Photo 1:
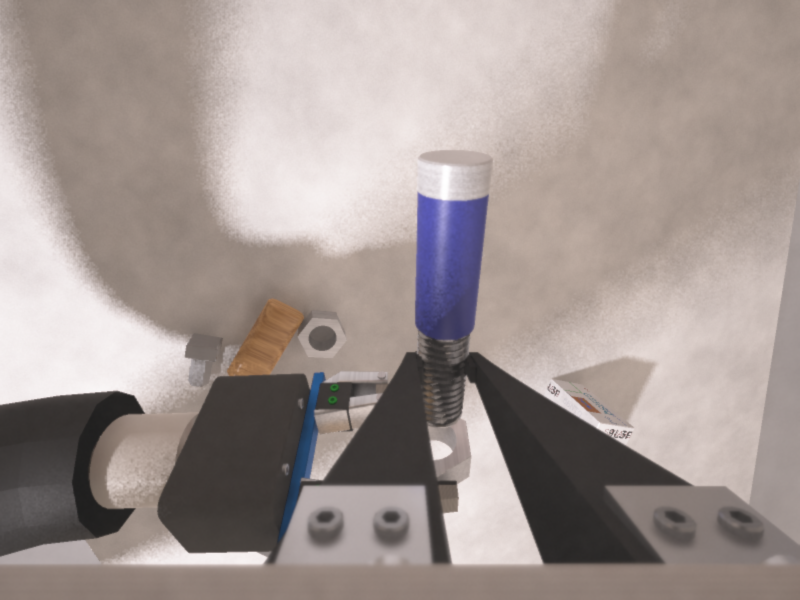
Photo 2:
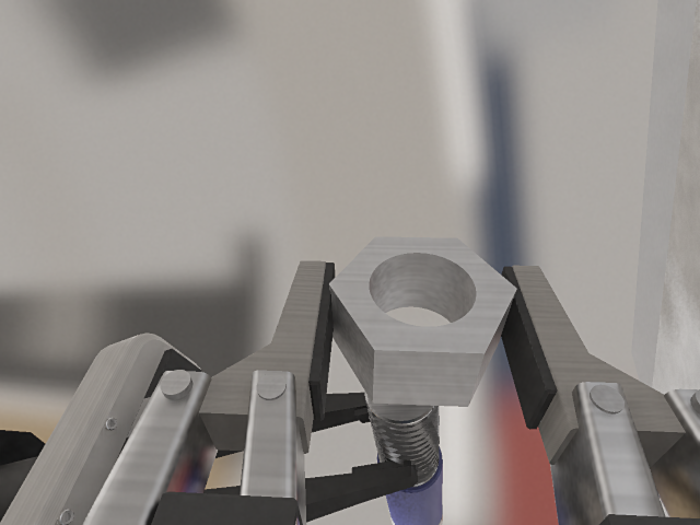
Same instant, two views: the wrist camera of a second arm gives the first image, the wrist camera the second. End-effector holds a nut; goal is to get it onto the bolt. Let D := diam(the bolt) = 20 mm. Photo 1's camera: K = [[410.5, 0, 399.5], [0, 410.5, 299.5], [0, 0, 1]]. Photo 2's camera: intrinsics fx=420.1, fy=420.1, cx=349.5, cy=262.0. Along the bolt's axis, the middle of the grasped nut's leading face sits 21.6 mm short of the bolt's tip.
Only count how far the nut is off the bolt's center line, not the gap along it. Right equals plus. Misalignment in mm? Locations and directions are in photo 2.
4.5 mm

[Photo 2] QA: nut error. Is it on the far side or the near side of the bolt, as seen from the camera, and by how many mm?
Near side, 1.2 mm

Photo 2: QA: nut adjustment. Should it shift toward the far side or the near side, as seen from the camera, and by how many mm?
Far side, 1.2 mm

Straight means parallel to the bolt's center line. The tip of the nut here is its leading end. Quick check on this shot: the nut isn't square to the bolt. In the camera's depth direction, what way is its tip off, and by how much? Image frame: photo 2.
Toward the camera, 2.5°

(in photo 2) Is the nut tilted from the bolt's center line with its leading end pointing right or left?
left

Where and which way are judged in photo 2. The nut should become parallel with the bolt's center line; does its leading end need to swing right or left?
right
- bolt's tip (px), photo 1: (438, 411)
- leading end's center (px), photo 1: (433, 438)
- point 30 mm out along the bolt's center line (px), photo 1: (435, 459)
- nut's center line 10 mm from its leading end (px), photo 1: (433, 451)
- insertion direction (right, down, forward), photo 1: [0.00, -0.87, -0.50]
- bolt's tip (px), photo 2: (400, 387)
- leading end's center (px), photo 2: (414, 341)
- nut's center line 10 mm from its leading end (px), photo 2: (418, 310)
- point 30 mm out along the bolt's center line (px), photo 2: (391, 314)
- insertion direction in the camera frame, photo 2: [0.15, 0.72, 0.67]
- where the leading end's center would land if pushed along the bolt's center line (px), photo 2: (418, 391)
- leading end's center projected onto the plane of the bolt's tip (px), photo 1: (435, 403)

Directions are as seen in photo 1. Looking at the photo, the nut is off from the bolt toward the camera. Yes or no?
No

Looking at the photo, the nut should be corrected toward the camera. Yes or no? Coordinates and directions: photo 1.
Yes

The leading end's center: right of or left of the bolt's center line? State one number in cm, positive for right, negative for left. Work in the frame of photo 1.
-0.16

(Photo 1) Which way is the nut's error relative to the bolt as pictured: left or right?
Left
